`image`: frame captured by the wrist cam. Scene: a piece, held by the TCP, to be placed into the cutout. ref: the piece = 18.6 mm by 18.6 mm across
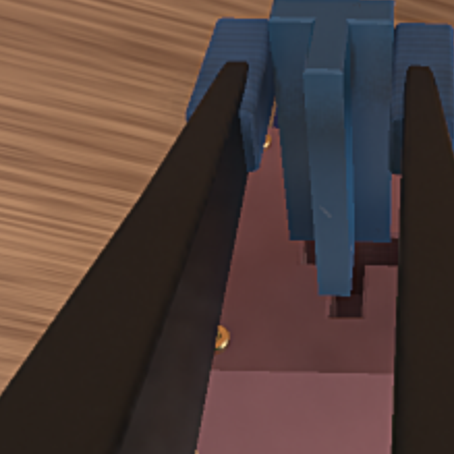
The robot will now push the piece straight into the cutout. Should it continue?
Not yet. Move the piece 1.7 mm right and 2.9 mm to the far side. Then guide it straight in.
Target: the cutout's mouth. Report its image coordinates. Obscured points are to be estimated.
(348, 272)
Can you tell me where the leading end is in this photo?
(338, 254)
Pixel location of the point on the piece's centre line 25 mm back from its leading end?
(334, 156)
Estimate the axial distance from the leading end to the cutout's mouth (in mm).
9.1
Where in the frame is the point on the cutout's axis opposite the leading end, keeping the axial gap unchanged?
(347, 241)
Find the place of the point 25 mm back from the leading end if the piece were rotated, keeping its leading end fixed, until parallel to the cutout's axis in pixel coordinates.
(334, 156)
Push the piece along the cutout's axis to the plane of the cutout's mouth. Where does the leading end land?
(340, 285)
